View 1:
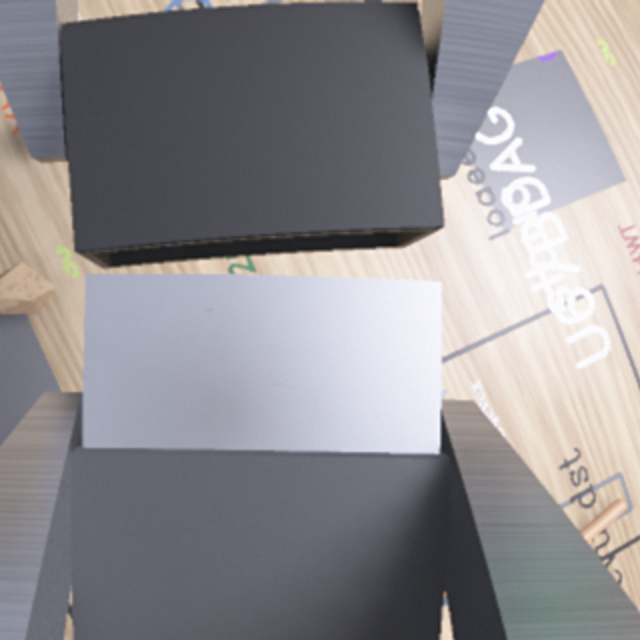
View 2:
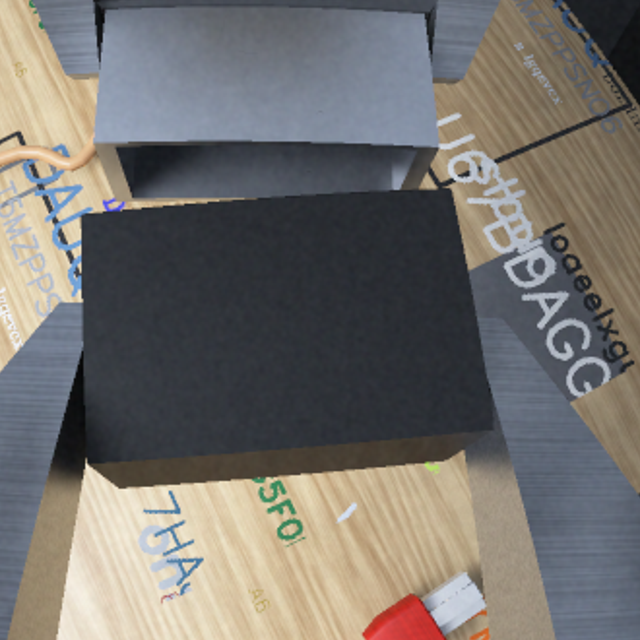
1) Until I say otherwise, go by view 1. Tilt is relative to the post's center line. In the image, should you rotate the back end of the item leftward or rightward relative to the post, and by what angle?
Rightward, 5°

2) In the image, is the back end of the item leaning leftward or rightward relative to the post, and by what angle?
Leftward, 5°

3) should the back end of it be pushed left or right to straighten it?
right

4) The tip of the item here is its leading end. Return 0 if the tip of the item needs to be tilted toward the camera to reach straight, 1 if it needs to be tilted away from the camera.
0

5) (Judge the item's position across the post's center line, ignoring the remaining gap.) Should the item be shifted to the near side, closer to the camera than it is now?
Yes

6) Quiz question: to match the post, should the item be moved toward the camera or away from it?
Toward it
